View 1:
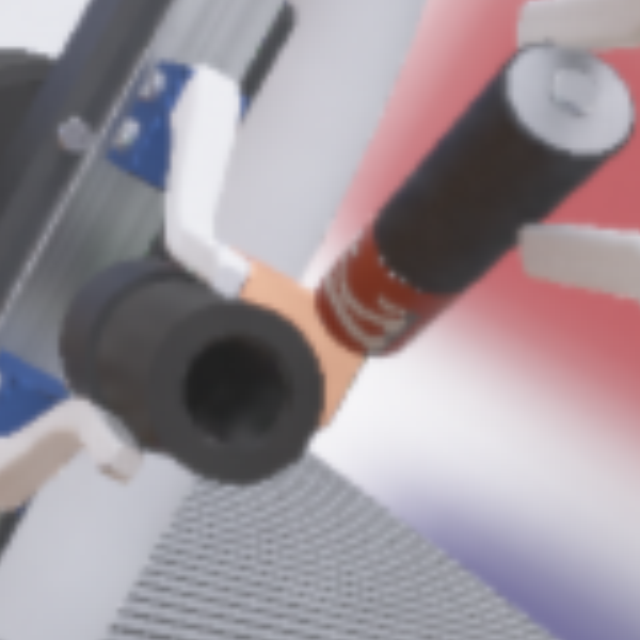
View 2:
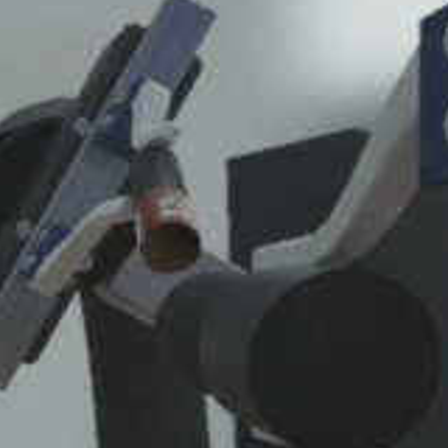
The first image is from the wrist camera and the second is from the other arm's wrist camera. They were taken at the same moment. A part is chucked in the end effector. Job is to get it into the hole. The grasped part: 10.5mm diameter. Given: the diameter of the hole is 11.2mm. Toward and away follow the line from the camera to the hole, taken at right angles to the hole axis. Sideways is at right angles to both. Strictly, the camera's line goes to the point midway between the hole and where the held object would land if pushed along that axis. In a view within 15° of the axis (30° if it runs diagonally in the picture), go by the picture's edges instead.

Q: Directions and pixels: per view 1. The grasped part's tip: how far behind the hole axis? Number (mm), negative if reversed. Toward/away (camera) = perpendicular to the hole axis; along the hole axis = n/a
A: 5
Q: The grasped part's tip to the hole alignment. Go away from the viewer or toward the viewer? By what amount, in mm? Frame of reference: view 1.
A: toward, 5 mm
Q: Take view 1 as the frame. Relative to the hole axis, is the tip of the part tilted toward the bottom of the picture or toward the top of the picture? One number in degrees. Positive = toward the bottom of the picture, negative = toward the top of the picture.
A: 26
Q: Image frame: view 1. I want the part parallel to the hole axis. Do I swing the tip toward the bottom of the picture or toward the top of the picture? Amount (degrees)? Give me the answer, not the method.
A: up, 26°
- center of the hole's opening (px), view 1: (236, 392)
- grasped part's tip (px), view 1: (365, 309)
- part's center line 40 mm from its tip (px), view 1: (546, 122)
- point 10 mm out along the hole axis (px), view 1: (268, 409)
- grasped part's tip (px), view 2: (170, 248)
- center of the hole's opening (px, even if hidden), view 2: (214, 331)
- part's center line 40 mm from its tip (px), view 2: (154, 172)
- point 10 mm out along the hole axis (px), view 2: (190, 325)
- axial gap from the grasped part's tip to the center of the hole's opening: 12 mm
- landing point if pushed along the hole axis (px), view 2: (198, 249)
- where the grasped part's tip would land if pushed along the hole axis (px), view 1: (318, 296)
